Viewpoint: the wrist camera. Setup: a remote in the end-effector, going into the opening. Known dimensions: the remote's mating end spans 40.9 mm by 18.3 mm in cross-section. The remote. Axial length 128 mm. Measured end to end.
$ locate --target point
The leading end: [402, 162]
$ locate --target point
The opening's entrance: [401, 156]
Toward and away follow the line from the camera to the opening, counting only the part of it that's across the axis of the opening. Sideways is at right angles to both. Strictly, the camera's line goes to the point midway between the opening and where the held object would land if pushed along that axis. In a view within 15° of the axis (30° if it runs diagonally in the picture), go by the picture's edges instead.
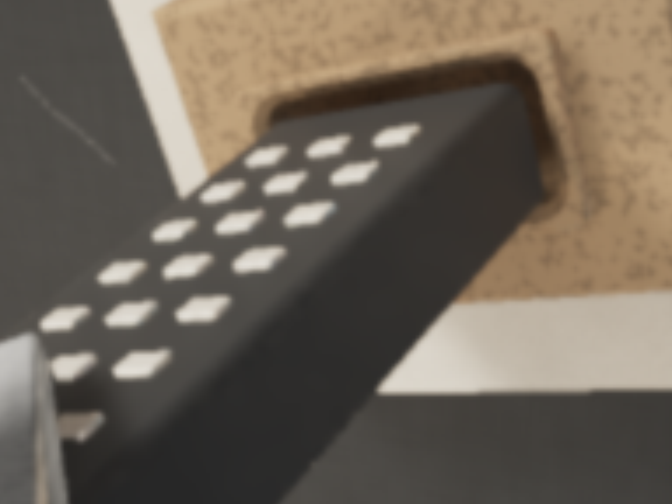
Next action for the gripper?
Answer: It's lined up and straight, so push it straight in.
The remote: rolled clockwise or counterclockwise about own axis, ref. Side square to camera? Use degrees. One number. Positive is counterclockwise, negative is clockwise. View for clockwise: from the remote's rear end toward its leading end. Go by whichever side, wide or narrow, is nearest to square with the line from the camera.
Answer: -31
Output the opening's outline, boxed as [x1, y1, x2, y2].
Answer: [255, 58, 562, 237]
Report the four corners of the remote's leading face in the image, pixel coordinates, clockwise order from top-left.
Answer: [271, 125], [518, 82], [545, 202], [303, 229]
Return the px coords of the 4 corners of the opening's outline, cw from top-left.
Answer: [255, 109], [528, 58], [562, 208], [295, 237]
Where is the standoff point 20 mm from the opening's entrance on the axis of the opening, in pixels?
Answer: [338, 215]
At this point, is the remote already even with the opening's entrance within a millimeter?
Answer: yes
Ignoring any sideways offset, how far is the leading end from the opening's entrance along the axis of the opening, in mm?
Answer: 0 mm
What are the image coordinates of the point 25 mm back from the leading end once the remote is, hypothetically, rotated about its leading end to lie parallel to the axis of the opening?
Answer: [322, 237]
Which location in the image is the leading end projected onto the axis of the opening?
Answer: [400, 157]
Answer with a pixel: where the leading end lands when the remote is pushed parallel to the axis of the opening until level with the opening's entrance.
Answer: [402, 161]
